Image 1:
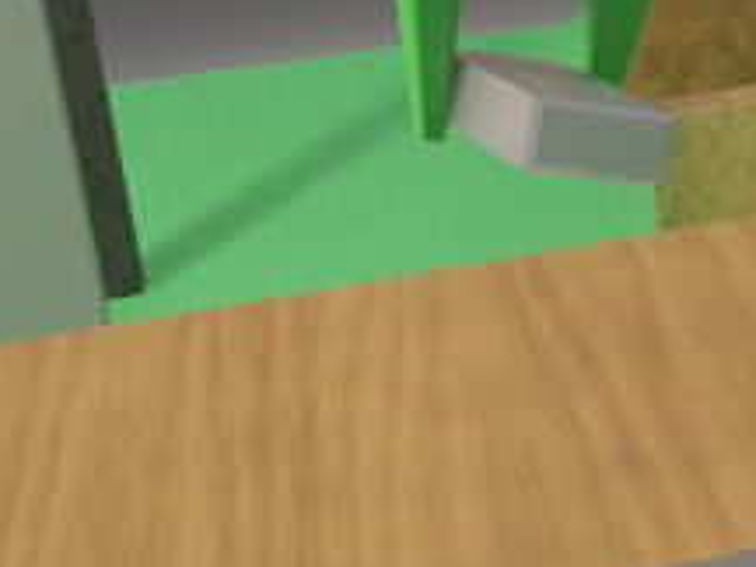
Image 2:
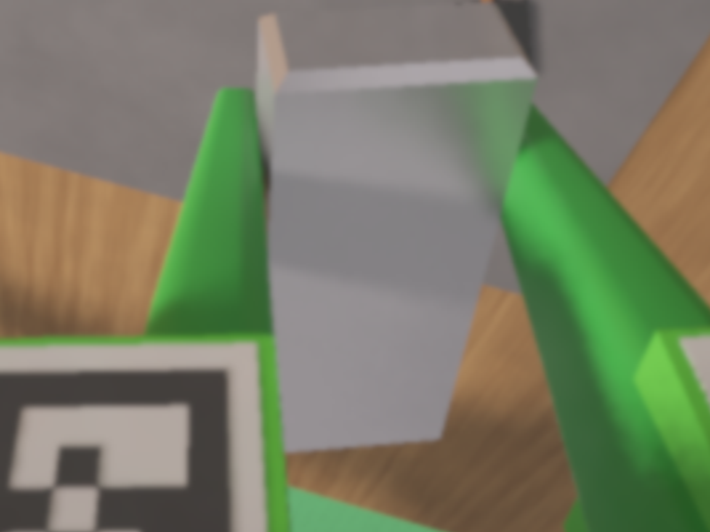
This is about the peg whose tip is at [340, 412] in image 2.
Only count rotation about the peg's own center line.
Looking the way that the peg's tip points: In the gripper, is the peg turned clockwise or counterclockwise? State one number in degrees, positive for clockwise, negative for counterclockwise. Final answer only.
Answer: -4
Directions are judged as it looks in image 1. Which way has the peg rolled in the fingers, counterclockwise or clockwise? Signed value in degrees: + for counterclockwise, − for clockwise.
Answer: -4
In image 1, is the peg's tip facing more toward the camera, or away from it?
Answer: toward
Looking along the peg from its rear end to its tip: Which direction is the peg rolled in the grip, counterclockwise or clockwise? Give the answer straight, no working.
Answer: counterclockwise
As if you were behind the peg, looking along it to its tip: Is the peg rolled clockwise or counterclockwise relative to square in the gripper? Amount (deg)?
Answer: counterclockwise, 4 degrees
